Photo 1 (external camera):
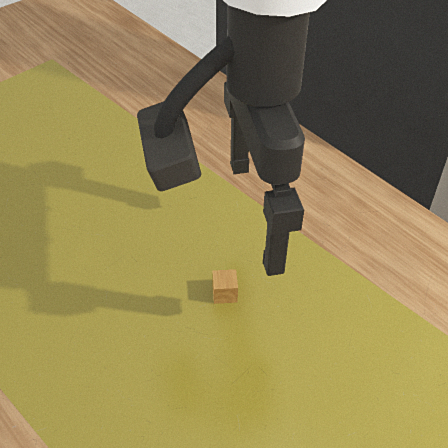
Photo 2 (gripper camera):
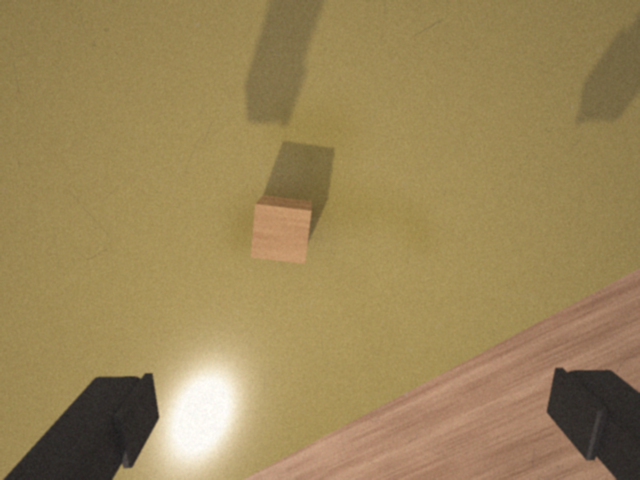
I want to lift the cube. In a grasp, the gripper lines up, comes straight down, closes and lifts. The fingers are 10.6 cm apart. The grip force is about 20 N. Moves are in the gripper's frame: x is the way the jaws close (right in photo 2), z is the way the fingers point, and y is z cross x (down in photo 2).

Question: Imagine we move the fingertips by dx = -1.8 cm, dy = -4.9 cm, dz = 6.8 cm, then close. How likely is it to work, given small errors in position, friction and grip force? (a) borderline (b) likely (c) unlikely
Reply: c

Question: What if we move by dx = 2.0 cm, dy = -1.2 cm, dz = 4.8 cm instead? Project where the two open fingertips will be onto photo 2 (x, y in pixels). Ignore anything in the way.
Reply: [256, 282] and [530, 279]

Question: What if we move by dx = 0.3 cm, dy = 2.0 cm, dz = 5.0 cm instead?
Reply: [219, 353] and [473, 349]

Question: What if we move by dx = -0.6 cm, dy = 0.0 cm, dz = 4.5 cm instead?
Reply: [189, 315] and [462, 311]

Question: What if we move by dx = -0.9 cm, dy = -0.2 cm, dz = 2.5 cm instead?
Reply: [162, 337] and [478, 334]
